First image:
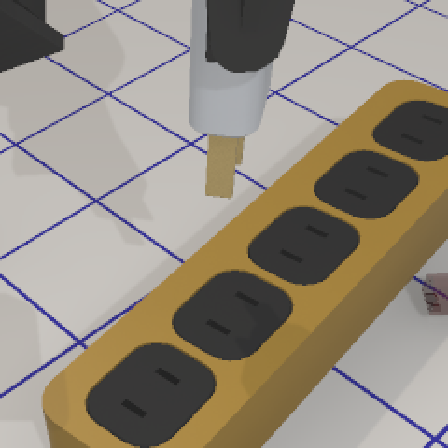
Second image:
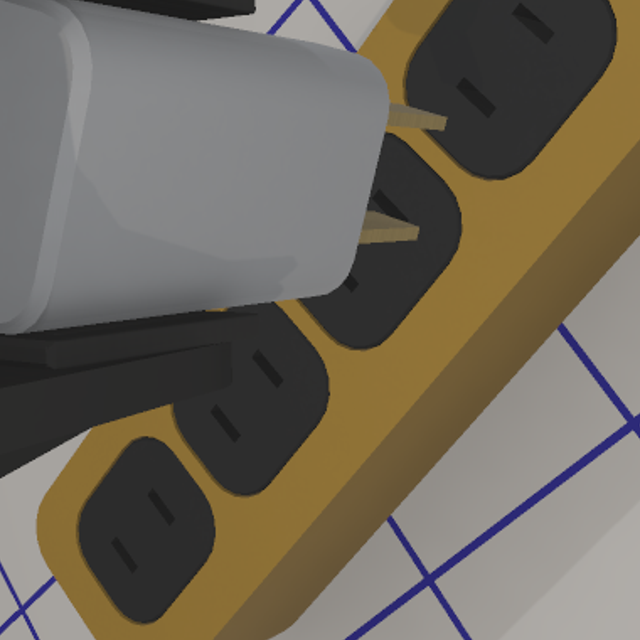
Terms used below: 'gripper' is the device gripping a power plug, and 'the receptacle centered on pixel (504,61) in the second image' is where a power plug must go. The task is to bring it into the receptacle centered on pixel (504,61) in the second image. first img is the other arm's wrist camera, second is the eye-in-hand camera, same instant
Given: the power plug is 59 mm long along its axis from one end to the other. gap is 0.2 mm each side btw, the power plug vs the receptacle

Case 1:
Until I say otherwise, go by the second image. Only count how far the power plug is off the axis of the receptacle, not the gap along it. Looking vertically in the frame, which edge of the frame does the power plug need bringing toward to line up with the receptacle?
The top edge

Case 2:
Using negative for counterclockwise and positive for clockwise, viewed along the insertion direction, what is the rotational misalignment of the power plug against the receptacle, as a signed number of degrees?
-26°

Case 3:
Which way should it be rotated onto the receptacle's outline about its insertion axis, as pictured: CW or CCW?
CW

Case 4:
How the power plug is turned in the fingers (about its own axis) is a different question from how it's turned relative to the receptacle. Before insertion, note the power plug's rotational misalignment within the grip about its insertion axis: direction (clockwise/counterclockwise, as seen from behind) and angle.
Clockwise, 17°

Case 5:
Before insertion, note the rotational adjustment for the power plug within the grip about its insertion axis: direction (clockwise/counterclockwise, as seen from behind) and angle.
Counterclockwise, 17°

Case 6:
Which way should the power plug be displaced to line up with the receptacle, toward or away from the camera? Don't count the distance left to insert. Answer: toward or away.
away

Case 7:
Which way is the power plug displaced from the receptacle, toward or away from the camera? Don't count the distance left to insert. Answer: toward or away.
toward
